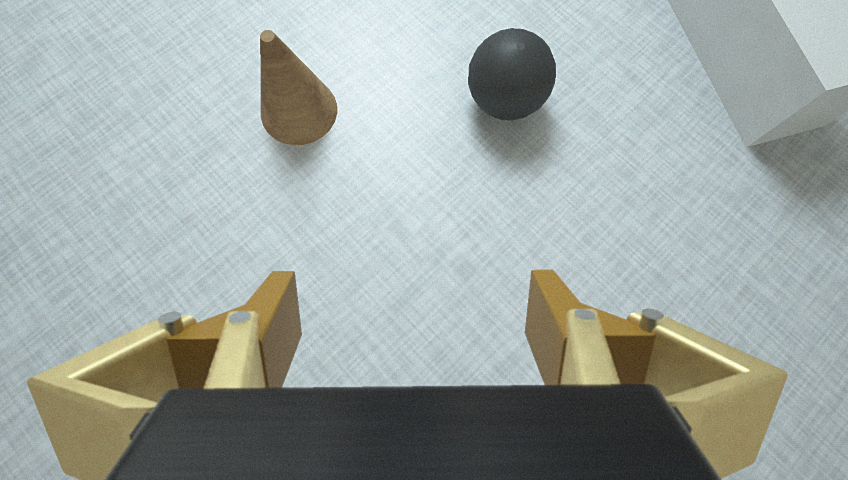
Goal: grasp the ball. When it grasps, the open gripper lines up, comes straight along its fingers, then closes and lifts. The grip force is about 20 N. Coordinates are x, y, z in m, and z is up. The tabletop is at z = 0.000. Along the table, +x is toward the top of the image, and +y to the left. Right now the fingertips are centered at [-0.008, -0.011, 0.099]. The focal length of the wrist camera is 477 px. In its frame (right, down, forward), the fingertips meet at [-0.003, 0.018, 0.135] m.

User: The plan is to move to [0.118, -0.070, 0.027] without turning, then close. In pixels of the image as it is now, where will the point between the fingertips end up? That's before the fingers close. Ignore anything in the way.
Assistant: [531, 77]

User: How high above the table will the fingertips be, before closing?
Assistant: 0.027 m

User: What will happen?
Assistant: It's held firmly, and lifts cleanly.
